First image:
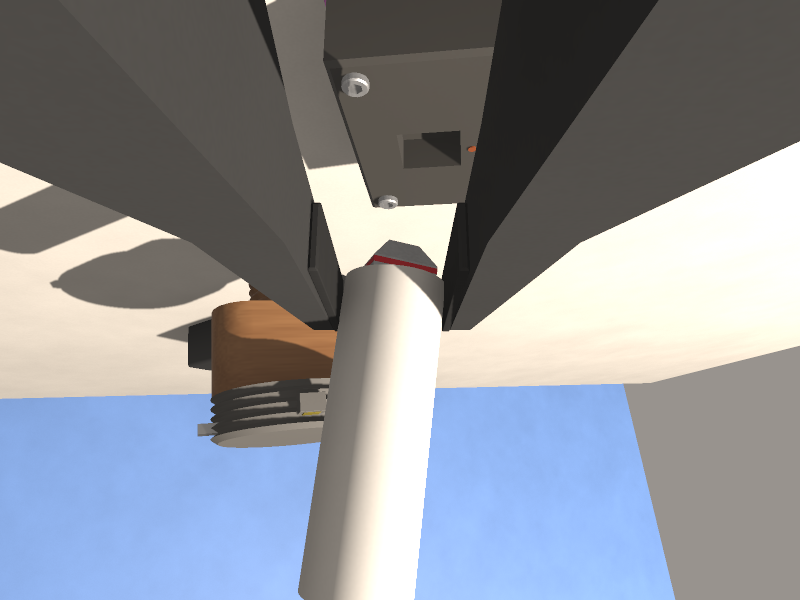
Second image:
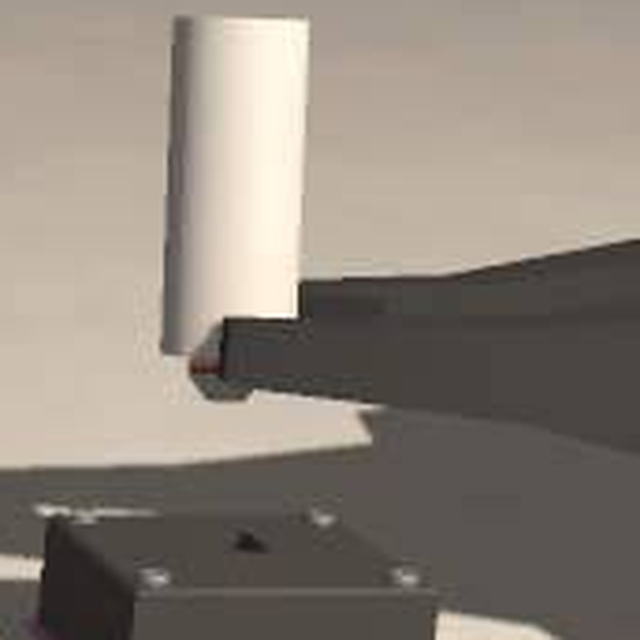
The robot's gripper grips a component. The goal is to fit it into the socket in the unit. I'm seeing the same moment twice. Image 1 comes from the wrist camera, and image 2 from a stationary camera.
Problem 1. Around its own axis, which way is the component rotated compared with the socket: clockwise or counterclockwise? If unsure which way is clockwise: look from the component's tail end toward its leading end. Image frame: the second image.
Clockwise
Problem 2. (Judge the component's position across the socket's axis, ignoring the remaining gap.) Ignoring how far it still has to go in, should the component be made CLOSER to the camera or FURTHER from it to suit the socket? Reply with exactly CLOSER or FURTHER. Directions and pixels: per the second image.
CLOSER
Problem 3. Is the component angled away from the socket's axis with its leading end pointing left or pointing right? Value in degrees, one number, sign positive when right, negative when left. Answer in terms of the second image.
4
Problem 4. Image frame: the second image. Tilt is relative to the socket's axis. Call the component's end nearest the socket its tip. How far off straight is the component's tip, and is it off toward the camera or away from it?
6°, toward the camera
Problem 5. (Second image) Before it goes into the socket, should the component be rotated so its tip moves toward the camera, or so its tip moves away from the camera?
It should be rotated so its tip moves away from the camera.
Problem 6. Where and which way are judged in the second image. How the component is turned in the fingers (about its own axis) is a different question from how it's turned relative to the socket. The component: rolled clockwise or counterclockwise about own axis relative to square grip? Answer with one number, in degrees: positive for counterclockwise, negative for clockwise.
-18
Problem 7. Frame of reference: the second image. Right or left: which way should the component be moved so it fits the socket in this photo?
right
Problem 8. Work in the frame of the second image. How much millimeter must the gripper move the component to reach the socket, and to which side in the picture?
2 mm to the right
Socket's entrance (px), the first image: (430, 150)
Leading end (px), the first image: (399, 247)
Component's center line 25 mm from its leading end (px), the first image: (386, 352)
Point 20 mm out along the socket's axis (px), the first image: (431, 223)
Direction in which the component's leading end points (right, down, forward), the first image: [0.12, -0.95, 0.27]
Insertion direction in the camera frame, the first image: [0.00, -0.95, 0.31]
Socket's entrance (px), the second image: (221, 540)
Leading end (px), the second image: (225, 399)
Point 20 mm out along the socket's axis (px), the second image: (232, 441)
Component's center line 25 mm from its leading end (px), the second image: (231, 272)
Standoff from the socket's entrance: 26 mm
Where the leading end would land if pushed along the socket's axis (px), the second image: (211, 529)
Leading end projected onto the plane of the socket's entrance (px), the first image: (399, 150)
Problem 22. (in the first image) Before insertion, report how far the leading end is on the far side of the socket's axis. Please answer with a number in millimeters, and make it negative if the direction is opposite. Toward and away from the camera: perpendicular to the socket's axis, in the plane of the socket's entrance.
0
